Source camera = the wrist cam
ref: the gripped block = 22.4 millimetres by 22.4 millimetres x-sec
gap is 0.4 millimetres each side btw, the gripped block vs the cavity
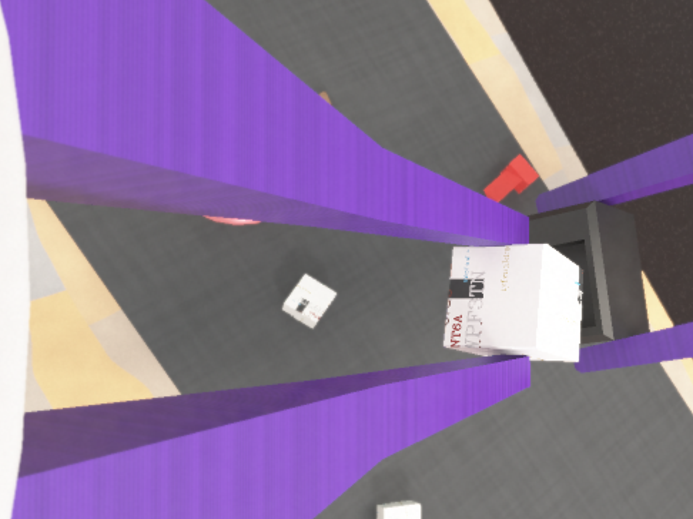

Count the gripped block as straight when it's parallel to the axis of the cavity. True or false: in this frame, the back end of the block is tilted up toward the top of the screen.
True
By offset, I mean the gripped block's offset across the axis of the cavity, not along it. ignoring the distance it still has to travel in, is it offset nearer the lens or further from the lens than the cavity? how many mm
nearer the lens, 3.0 mm
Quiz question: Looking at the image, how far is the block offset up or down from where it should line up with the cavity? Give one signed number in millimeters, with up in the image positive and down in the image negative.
-6.8 mm
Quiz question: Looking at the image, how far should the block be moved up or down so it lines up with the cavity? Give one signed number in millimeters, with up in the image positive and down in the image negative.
+6.8 mm
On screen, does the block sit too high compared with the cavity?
No
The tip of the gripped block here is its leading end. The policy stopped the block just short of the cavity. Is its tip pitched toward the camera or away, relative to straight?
Its tip is pitched away from the camera.
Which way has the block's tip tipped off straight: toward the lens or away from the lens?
Away from the lens, by 4°.
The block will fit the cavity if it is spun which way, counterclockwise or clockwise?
counterclockwise
